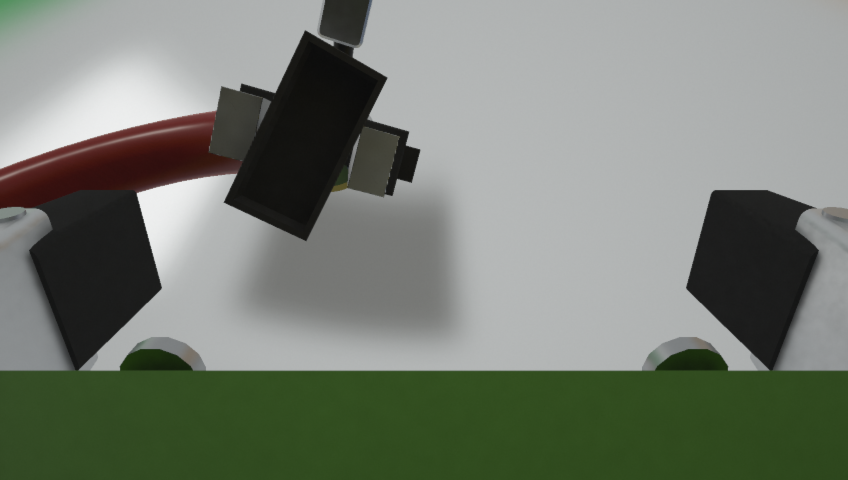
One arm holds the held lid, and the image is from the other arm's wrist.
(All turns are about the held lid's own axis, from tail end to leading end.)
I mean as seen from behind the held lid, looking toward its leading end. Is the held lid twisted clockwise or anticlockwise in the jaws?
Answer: anticlockwise
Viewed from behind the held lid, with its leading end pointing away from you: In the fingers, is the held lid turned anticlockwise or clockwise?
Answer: anticlockwise
